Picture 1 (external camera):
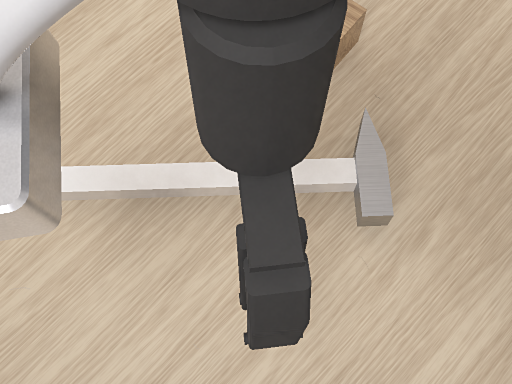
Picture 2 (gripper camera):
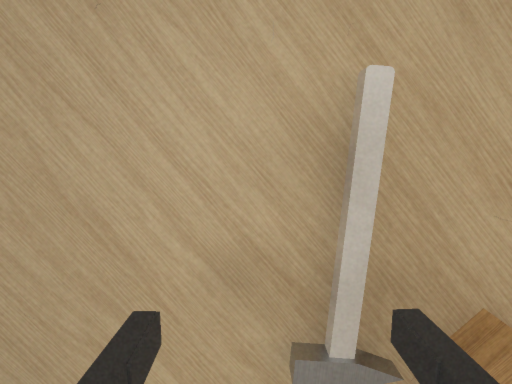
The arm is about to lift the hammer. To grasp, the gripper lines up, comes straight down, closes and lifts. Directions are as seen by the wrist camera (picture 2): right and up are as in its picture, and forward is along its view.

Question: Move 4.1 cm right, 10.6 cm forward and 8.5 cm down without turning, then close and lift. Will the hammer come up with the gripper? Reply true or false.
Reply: false
